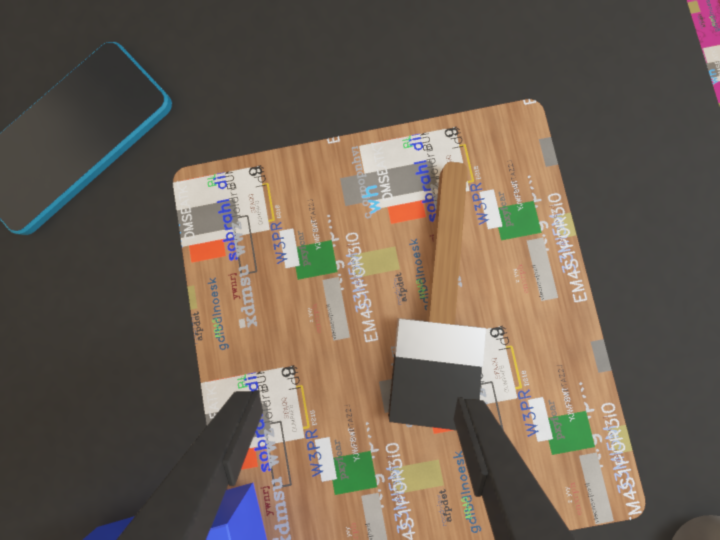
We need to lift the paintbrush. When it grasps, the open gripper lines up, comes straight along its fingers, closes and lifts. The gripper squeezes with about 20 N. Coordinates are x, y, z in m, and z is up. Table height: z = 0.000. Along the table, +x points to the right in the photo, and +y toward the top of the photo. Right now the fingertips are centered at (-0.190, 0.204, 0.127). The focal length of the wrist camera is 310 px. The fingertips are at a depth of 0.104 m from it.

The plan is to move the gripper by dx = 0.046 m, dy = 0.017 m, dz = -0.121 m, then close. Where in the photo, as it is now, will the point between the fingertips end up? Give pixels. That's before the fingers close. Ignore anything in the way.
(427, 323)

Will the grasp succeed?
No

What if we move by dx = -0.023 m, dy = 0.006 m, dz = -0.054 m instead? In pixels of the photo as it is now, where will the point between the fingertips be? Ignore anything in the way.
(317, 354)

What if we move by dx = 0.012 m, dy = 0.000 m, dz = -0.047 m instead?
(385, 370)
